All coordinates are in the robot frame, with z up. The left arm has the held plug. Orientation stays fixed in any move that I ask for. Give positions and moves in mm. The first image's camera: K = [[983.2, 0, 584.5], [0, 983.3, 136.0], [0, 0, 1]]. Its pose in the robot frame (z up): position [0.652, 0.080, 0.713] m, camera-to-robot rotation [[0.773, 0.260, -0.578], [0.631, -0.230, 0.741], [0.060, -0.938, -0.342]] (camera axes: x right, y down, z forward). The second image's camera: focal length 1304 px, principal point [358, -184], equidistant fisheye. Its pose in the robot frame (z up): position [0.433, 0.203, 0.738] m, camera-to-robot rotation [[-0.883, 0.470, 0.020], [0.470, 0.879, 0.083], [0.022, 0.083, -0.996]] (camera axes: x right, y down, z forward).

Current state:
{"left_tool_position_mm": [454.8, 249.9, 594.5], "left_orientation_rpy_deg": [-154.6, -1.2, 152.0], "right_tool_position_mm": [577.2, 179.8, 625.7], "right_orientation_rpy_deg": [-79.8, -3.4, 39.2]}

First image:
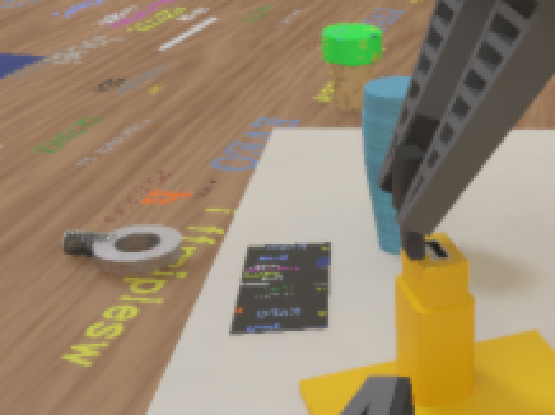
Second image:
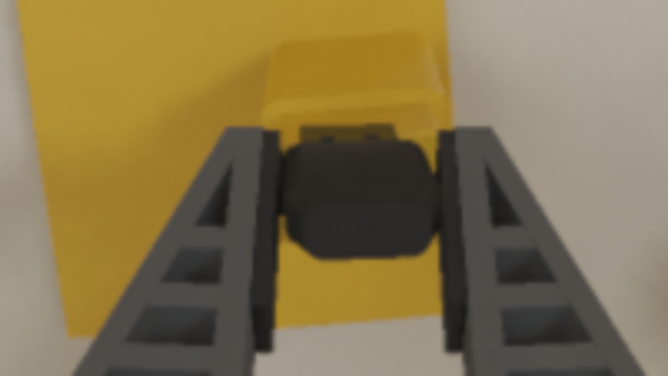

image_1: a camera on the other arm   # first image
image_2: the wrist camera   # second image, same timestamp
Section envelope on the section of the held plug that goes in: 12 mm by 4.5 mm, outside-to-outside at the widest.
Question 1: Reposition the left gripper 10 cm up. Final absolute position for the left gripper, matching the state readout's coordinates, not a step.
[454.8, 249.9, 694.5]

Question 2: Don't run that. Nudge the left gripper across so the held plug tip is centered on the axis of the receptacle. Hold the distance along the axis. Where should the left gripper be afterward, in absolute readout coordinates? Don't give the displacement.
[456.6, 257.0, 594.5]
